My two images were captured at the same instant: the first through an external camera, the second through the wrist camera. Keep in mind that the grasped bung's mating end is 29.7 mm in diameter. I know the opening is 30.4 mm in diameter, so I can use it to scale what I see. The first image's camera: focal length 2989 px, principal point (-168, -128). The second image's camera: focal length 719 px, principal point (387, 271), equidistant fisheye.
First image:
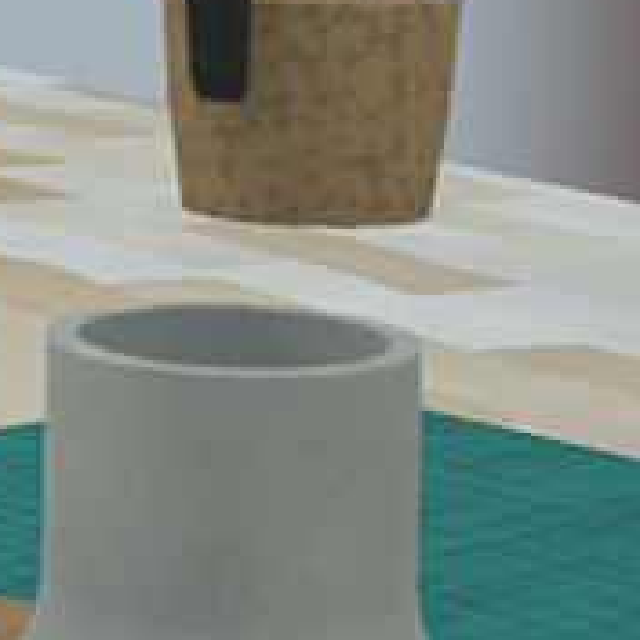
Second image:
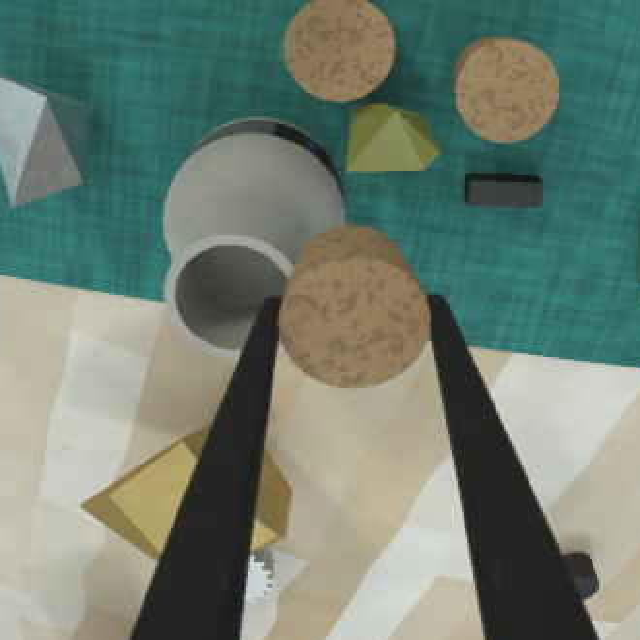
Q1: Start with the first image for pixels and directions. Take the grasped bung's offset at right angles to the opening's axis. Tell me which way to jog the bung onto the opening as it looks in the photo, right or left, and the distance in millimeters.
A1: Left, 7.0 millimeters
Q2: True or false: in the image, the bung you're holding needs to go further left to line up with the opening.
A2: True
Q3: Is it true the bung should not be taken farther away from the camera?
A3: Yes
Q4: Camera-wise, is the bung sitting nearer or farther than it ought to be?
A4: farther
